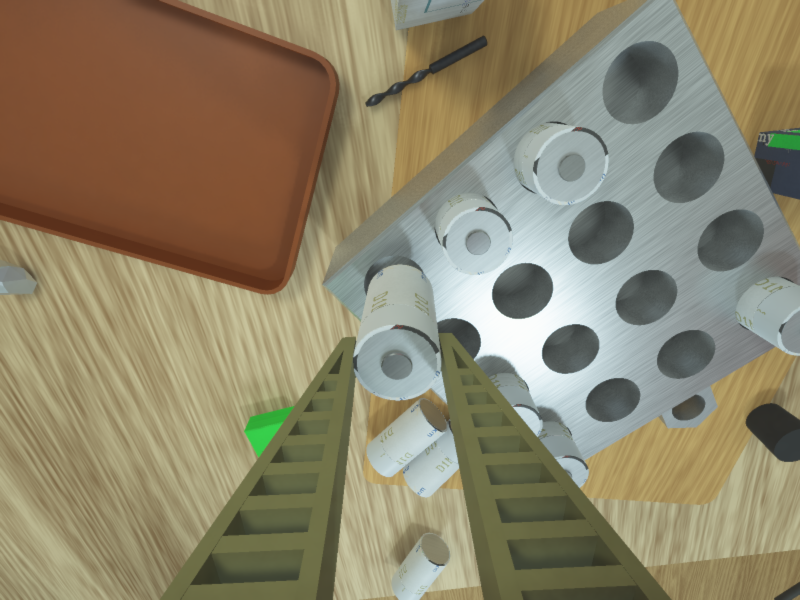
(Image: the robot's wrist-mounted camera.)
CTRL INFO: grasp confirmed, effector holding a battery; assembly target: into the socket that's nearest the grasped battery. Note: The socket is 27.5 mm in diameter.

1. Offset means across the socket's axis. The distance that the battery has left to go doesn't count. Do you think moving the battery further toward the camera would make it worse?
Yes
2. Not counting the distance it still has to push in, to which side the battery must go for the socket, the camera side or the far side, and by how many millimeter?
To the far side, 4 mm.
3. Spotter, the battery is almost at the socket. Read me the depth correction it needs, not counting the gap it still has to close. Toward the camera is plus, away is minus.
-4 mm
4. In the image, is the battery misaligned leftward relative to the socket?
No
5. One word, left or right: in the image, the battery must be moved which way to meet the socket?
left
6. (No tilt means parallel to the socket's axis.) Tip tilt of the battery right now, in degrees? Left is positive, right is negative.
-2°
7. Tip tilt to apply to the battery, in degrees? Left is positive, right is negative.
+2°
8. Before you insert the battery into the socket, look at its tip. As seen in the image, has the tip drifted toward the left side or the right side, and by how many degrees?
The right side, 2 degrees
